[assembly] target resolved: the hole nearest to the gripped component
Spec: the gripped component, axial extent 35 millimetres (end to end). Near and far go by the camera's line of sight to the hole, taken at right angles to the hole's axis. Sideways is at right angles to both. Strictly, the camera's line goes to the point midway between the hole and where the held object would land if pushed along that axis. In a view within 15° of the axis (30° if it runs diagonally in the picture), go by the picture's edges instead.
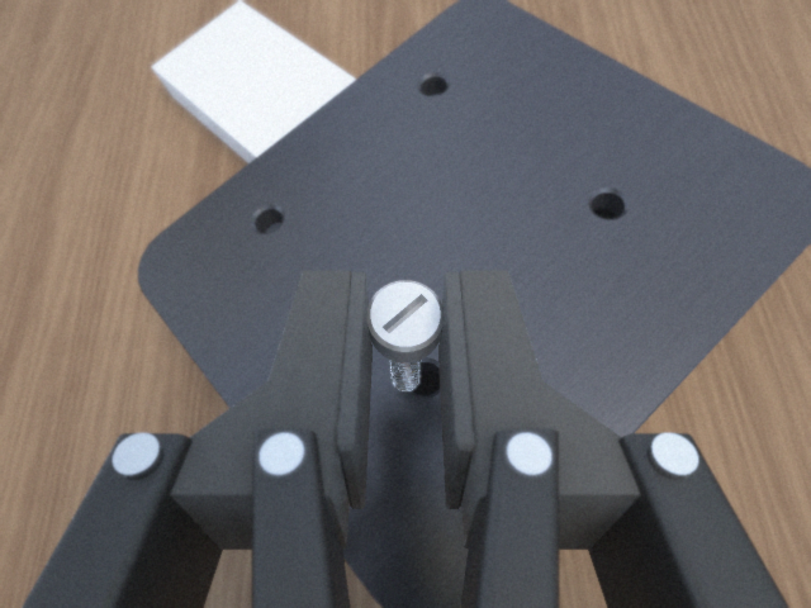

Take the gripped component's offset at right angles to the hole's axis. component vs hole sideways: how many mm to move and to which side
4 mm, right

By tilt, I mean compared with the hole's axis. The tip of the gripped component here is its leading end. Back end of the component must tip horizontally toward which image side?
Left

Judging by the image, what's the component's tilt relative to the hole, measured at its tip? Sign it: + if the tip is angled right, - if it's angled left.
-7°

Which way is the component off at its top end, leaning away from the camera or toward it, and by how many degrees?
Toward the camera, 4°
